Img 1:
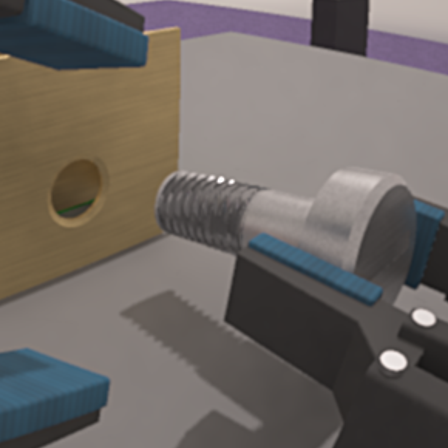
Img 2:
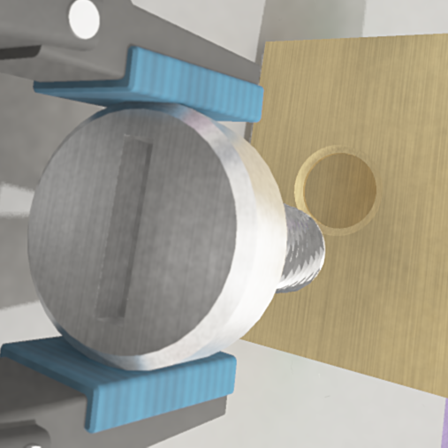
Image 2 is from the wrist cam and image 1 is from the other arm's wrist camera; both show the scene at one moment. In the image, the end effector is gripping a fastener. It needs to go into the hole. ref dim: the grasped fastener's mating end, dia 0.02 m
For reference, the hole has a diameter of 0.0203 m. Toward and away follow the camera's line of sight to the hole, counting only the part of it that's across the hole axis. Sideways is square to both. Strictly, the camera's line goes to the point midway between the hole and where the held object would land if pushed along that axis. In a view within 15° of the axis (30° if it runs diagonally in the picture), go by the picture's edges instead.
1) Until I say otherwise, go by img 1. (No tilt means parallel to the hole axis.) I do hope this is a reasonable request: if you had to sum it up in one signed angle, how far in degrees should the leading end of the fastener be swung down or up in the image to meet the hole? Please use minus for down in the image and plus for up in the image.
+7°
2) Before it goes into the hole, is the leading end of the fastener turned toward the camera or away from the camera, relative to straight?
away
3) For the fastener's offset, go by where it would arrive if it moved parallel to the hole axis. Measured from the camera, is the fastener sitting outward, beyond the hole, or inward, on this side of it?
Outward
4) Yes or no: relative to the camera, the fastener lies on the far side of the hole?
Yes
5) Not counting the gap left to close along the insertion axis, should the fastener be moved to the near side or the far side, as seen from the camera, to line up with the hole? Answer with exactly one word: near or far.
near
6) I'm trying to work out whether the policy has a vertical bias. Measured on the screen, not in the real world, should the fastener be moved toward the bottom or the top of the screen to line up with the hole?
Bottom
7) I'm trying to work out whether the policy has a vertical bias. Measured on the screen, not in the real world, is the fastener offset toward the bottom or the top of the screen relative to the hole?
Top
